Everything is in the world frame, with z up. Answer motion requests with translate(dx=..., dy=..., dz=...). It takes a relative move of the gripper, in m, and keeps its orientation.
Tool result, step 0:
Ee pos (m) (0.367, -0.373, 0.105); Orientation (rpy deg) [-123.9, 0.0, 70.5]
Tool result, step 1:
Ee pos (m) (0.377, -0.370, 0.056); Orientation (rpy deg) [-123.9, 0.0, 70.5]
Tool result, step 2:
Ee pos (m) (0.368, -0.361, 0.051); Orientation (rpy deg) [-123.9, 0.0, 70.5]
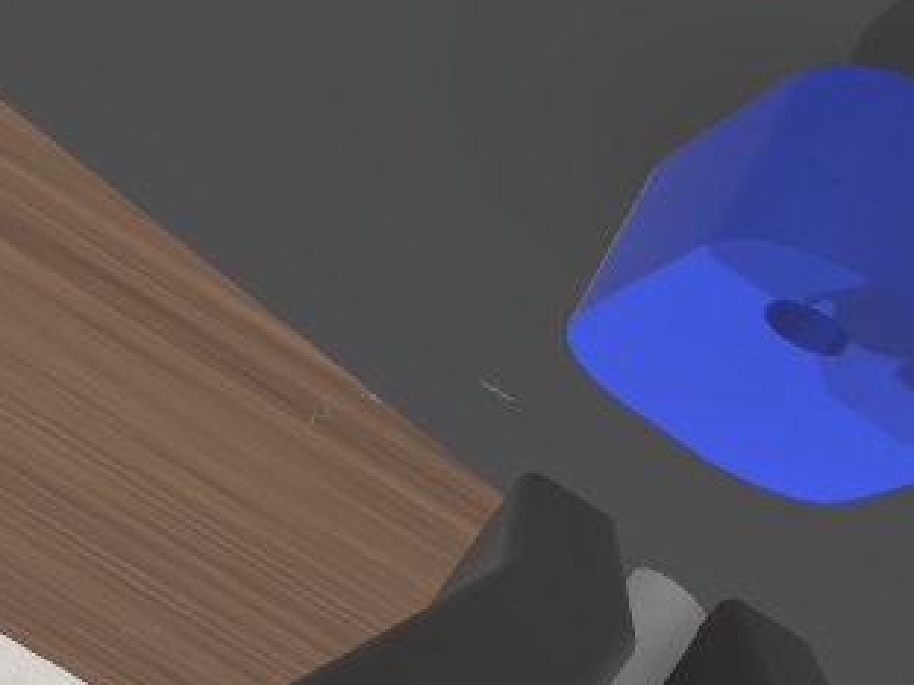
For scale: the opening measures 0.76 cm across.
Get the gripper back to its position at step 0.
translate(dx=-0.001, dy=-0.012, dz=0.054)
